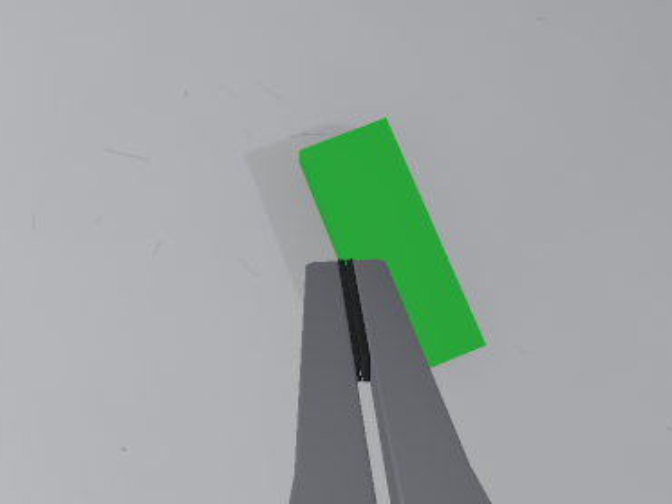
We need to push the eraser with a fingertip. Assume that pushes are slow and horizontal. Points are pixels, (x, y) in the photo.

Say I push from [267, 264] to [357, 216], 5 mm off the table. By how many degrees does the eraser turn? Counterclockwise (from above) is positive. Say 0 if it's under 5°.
-17
